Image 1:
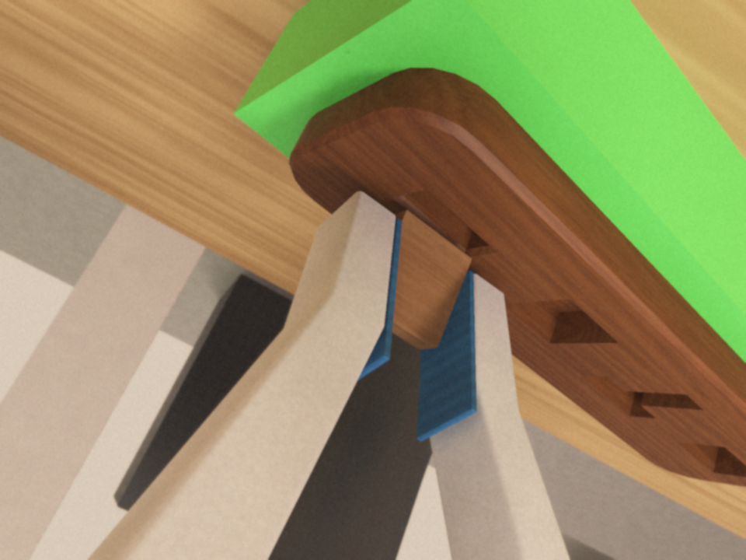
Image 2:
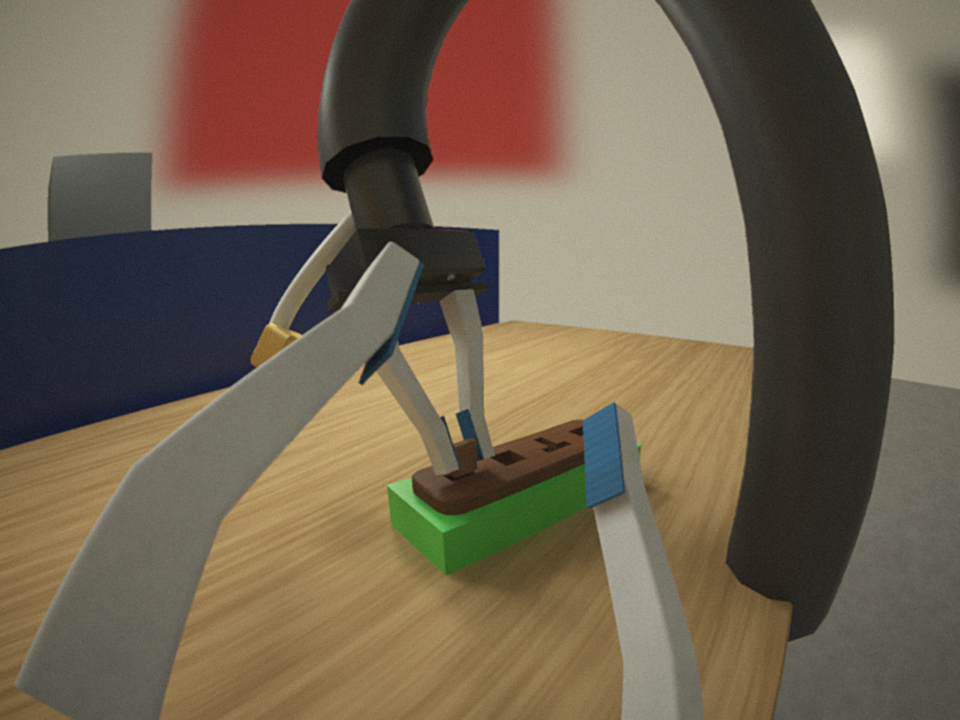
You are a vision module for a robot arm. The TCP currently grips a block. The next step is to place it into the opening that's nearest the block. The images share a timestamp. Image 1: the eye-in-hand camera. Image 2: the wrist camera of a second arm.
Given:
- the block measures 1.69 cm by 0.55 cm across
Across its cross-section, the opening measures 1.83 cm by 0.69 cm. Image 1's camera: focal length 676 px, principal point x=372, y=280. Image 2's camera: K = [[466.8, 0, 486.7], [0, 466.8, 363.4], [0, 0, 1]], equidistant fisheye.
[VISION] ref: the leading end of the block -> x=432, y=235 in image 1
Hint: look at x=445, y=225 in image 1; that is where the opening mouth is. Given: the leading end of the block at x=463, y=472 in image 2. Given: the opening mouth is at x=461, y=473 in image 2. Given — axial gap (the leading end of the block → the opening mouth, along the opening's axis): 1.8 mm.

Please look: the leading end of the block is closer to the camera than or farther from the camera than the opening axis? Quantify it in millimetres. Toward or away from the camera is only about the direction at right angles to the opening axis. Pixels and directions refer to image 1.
Farther, 2.3 mm
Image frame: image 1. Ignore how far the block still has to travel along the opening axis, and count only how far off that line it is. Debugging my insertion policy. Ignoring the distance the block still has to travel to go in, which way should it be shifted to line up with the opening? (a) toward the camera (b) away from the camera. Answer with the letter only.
a
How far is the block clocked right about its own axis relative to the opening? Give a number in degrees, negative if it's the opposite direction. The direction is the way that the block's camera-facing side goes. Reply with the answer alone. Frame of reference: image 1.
-5
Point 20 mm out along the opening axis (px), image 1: x=407, y=318
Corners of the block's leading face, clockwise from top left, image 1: x=394, y=214, x=408, y=209, x=469, y=255, x=454, y=259
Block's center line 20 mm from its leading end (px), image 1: x=393, y=327
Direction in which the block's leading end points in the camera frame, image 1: [0.38, -0.85, 0.37]
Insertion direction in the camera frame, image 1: [0.38, -0.85, 0.37]
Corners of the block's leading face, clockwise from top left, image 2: x=451, y=475, x=471, y=467, x=476, y=470, x=455, y=478
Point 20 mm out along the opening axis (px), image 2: x=460, y=443
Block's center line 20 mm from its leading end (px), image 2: x=462, y=442
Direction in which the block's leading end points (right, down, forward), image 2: [0.01, 0.97, 0.24]
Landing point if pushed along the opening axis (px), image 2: x=463, y=475
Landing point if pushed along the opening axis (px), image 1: x=435, y=227
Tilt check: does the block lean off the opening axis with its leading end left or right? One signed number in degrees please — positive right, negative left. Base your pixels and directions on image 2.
0
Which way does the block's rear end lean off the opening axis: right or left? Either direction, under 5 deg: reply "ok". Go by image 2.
ok
